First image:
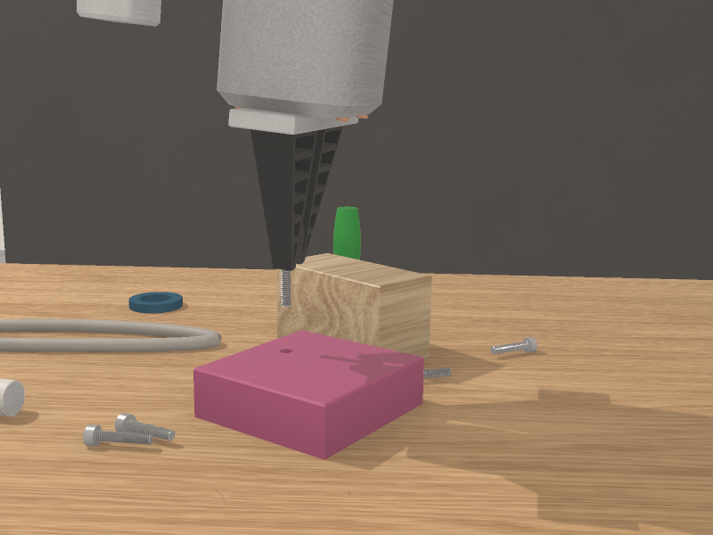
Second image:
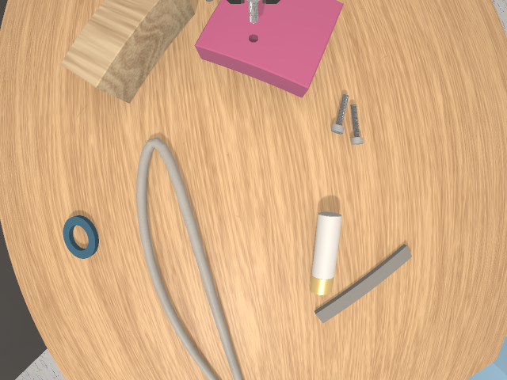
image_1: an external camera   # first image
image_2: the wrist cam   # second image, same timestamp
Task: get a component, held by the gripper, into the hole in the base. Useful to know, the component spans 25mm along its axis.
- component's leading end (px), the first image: (286, 305)
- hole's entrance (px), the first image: (286, 351)
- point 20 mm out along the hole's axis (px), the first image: (286, 304)
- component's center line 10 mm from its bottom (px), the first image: (285, 282)
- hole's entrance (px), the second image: (253, 38)
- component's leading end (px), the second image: (253, 20)
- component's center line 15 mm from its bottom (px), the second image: (253, 2)
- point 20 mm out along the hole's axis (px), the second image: (253, 19)
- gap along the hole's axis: 20 mm
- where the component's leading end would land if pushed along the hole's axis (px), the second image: (253, 38)
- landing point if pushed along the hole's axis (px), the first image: (286, 351)
